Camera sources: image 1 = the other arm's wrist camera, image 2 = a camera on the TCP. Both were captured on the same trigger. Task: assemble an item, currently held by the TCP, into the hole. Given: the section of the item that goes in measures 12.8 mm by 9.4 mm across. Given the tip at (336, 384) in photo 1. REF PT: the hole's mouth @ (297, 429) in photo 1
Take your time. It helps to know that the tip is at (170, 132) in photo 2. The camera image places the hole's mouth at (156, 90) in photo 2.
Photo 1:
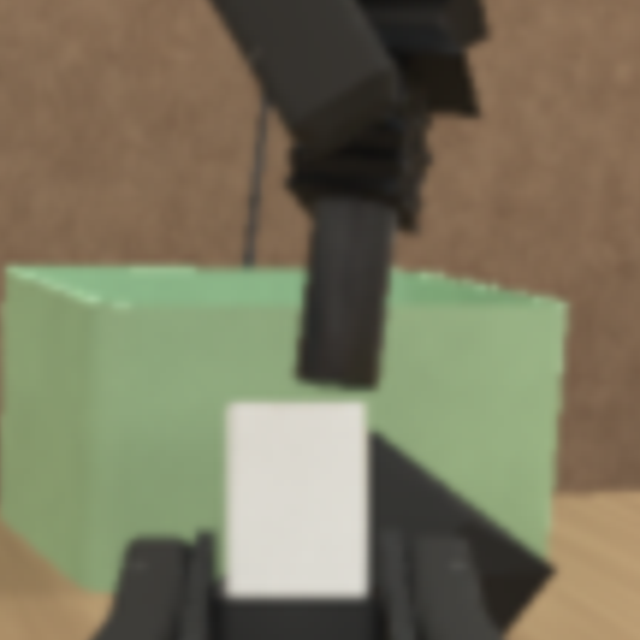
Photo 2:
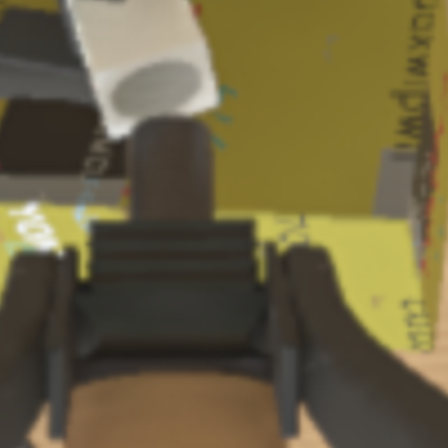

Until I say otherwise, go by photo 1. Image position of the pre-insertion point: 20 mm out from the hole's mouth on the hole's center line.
(297, 258)
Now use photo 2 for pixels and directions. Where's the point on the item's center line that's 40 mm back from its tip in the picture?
(174, 378)
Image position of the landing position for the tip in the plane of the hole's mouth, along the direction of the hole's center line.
(162, 109)
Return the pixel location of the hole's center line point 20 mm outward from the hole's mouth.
(191, 185)
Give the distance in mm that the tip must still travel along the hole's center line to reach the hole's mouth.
5 mm
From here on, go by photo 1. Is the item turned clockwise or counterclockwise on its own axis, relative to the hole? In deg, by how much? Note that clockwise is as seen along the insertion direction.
Clockwise, 8.5 degrees
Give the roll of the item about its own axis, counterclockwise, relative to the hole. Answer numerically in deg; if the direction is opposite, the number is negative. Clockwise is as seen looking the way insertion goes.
-8.5
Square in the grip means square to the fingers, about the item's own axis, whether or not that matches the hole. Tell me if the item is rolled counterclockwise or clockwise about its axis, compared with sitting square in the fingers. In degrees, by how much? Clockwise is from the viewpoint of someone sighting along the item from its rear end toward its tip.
0.0 degrees
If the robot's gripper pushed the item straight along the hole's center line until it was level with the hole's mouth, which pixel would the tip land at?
(336, 429)
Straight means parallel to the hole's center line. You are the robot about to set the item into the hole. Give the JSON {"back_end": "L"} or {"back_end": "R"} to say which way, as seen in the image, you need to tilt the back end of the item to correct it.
{"back_end": "L"}
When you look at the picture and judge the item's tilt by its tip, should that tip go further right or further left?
The tip should go further right.
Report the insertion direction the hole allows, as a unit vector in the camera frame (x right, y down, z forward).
[0.00, 0.94, -0.34]
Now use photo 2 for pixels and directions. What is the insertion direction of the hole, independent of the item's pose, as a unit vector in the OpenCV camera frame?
[-0.24, -0.67, 0.71]
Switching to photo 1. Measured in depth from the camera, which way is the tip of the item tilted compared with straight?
Away from the camera
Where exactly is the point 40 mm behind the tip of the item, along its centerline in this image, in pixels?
(375, 25)
